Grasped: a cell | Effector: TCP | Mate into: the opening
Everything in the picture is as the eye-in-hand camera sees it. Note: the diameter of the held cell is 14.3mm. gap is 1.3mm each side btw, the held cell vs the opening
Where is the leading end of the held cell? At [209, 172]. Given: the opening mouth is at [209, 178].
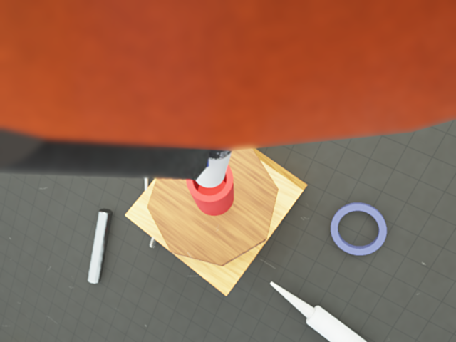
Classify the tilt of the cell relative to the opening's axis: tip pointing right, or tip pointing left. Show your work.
Tip at [209, 172]
20 mm back along its center line: [212, 155]
If it were straight, that would be at [205, 159]
The difference has a component of 7.8 px right
At about 2.46 px/mm, that's 7.8 / 2.46 = 3.2 mm
Its back end leans asin(3.2 / 20) = 9° that way, so its tip points left
=> Left
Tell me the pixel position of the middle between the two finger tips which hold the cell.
[216, 144]
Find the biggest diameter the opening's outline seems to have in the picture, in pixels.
35
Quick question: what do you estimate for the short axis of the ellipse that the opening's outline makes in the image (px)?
33
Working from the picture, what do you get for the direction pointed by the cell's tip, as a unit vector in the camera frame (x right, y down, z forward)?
[-0.10, 0.34, 0.94]
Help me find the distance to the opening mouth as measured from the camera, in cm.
18.6 cm
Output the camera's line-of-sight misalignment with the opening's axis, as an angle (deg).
16
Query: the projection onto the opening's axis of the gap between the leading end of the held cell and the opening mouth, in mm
11.7
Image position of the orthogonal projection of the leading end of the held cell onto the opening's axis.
[207, 171]
